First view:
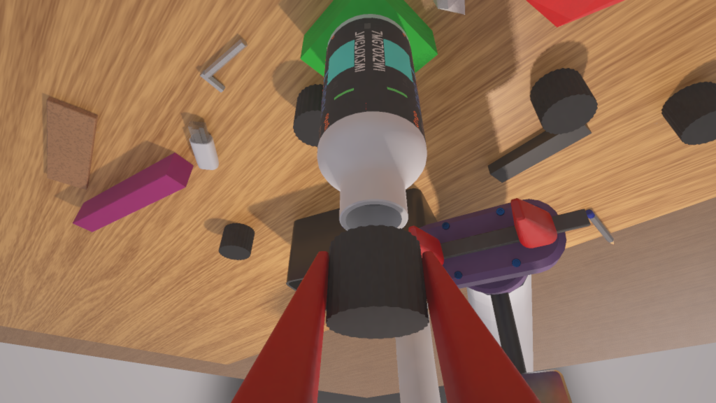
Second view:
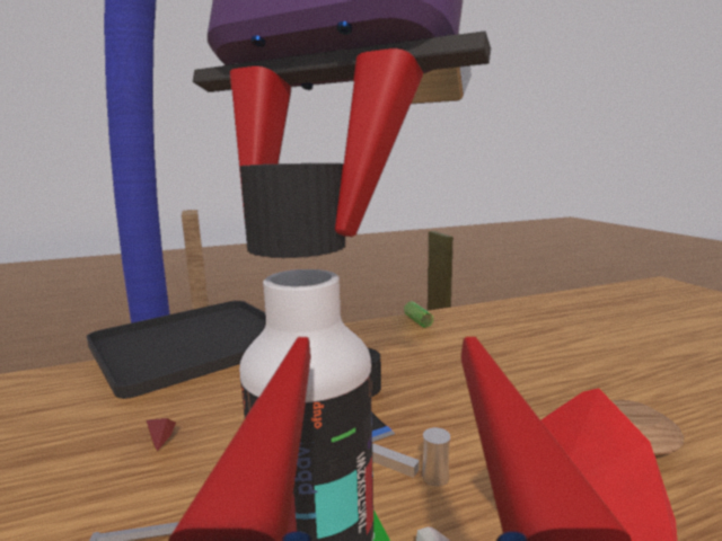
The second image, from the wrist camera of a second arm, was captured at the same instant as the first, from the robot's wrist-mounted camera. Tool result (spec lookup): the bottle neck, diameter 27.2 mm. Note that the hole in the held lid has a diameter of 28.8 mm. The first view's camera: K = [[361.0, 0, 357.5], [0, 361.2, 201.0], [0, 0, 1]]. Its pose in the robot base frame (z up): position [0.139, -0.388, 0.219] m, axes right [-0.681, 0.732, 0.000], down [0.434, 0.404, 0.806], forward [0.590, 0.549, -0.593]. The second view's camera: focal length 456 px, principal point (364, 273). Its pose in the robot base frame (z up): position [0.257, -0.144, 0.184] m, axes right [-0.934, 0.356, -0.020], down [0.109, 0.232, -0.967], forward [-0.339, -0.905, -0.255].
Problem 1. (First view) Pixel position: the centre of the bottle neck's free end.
(373, 220)

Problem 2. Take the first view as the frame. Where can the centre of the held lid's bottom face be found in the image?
(374, 249)

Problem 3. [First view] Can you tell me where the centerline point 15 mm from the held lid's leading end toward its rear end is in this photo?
(375, 286)

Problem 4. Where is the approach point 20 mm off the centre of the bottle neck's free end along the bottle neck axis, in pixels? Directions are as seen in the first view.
(375, 266)

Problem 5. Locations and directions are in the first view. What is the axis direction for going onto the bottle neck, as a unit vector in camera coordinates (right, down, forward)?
[0.00, -0.81, 0.59]

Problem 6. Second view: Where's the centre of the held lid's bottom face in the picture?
(297, 247)

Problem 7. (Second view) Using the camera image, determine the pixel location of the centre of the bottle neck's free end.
(301, 277)

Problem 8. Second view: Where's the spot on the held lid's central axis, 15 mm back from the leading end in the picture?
(294, 204)

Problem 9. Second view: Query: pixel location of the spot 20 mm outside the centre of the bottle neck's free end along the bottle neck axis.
(298, 223)

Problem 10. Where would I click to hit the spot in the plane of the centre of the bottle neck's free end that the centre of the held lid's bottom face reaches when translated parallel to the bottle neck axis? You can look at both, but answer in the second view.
(299, 279)

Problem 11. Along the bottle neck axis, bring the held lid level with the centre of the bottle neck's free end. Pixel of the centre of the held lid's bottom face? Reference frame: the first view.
(373, 223)

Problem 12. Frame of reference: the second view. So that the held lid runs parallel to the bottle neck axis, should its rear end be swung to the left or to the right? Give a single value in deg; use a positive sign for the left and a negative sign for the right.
0

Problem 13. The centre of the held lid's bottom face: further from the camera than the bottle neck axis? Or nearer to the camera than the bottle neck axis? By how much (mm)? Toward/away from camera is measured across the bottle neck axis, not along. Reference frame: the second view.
nearer, 1.6 mm

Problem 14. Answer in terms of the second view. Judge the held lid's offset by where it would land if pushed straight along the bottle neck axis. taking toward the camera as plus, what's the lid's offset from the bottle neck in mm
+1.6 mm

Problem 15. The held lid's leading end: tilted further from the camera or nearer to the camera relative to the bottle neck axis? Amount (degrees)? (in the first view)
0 degrees

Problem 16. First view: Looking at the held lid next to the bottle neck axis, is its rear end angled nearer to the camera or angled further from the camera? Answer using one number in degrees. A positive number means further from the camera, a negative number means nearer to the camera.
0
